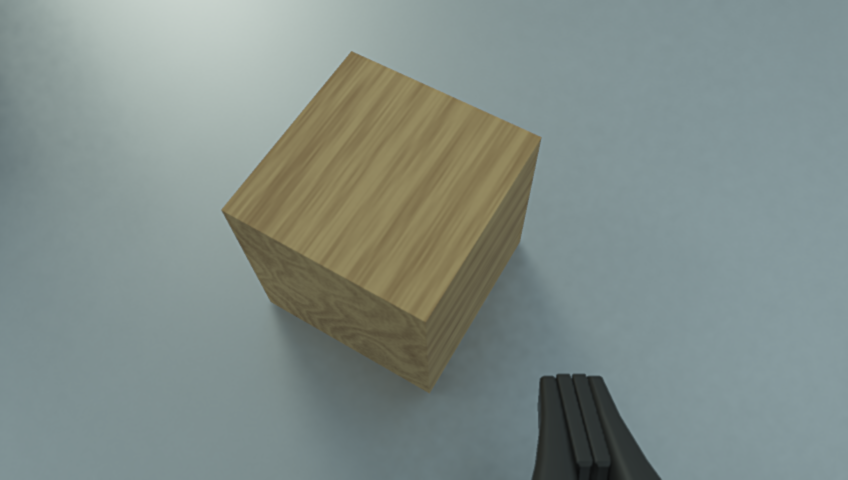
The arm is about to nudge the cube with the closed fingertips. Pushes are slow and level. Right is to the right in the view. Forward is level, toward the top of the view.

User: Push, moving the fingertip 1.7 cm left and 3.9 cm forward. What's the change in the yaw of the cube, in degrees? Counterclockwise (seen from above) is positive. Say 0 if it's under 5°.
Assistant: 19

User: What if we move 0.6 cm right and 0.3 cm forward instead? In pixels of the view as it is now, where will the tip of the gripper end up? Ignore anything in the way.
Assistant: [602, 373]

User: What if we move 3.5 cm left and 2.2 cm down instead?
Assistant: [365, 422]
